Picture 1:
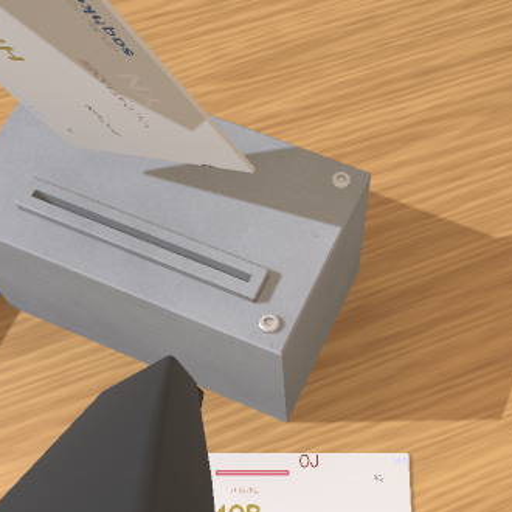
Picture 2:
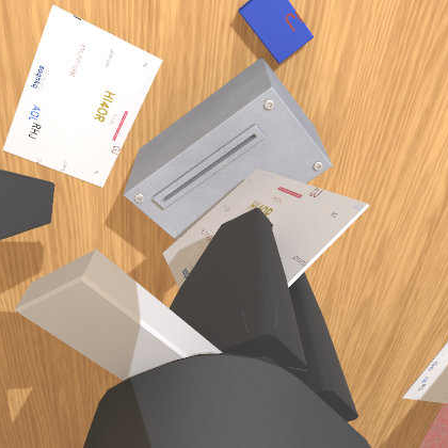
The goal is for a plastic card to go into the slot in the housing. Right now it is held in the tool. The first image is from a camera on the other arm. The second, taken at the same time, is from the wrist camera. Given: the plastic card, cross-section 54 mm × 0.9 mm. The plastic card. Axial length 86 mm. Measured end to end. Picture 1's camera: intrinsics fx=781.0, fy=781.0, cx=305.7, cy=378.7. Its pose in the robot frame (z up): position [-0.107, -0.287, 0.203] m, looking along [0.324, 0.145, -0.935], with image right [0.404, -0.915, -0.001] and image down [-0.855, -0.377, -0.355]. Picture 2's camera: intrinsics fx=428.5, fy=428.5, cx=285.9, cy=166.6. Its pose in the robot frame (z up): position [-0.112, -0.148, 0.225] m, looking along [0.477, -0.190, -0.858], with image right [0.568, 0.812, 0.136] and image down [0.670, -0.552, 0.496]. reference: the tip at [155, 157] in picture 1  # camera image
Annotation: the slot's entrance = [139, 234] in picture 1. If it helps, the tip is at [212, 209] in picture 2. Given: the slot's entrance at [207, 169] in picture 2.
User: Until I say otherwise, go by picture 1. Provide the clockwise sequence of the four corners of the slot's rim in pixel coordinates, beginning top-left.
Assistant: [36, 189], [250, 274], [246, 281], [32, 196]
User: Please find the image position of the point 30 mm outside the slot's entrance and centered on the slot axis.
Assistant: [107, 150]
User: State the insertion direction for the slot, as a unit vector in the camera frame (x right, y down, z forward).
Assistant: [0.00, 0.36, 0.93]
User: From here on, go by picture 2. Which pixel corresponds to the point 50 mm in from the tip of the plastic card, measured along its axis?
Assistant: [249, 240]
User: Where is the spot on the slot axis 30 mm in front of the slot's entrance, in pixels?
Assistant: [206, 206]
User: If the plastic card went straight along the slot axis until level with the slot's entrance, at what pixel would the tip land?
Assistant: [212, 185]
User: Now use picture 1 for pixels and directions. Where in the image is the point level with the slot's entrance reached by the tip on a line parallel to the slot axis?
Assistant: [171, 212]
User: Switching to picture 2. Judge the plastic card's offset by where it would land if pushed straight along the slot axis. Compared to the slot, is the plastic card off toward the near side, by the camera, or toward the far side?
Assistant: Toward the far side, 8.7 mm.
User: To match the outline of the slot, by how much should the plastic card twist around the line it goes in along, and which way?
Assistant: Anticlockwise, 3°.
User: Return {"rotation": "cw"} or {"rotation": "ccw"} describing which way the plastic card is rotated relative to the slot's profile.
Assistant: {"rotation": "cw"}
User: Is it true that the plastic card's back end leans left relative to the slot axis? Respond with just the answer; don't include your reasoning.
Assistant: No
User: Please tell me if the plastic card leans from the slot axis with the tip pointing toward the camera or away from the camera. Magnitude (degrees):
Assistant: Away, 24 deg
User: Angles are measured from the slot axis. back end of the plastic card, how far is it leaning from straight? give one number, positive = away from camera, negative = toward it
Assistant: -24°
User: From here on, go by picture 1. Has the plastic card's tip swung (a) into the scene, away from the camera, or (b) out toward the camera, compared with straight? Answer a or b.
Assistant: b
